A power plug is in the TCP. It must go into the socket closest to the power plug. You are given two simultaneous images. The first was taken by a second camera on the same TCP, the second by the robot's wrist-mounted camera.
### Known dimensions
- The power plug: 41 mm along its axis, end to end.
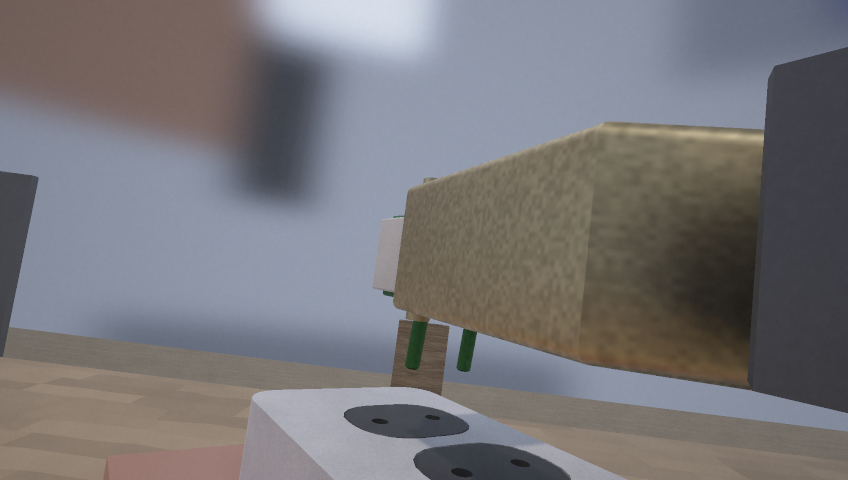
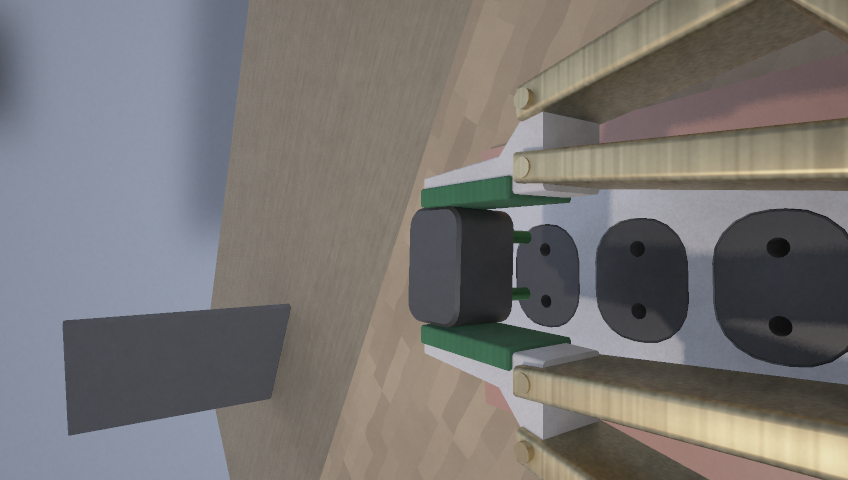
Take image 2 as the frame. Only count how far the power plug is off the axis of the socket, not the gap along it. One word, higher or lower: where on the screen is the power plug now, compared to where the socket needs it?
higher
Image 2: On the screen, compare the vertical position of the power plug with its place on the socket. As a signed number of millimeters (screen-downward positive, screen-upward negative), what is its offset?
-3.8 mm
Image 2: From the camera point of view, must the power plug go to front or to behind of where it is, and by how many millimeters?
To behind, 6.6 mm
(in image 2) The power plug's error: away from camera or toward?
Toward the camera.
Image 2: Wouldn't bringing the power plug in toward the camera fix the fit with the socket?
No
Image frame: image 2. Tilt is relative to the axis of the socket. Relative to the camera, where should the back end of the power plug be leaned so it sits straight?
Away from the camera
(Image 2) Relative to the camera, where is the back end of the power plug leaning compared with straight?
Toward the camera
